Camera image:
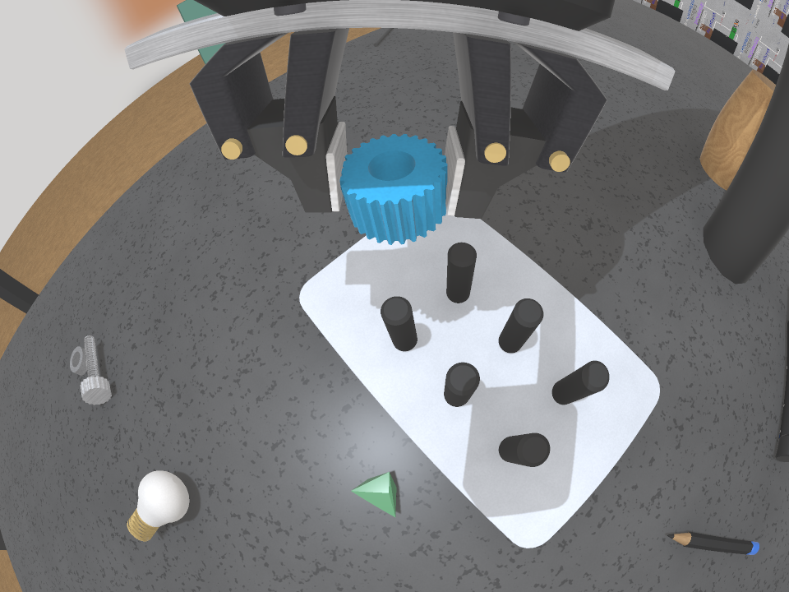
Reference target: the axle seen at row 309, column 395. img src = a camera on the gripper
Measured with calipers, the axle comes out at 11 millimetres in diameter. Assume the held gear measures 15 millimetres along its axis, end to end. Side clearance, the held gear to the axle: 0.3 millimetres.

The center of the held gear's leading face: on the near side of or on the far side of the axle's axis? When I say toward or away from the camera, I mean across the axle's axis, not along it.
Far side
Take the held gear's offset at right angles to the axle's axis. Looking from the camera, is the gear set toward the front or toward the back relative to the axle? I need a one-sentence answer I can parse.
It is set toward the back.
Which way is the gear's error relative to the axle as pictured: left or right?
Right
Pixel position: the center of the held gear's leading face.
[398, 205]
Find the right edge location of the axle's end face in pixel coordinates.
[407, 306]
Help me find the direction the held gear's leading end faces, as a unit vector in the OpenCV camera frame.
[0.11, 0.48, 0.87]
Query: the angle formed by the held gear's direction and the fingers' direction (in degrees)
12
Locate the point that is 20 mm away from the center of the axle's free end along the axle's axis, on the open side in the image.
[387, 282]
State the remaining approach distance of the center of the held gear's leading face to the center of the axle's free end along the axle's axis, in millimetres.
34.9 mm
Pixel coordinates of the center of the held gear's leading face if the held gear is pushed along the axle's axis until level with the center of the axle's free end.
[408, 268]
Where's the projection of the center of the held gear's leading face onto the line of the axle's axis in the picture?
[379, 254]
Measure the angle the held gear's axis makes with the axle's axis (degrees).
2
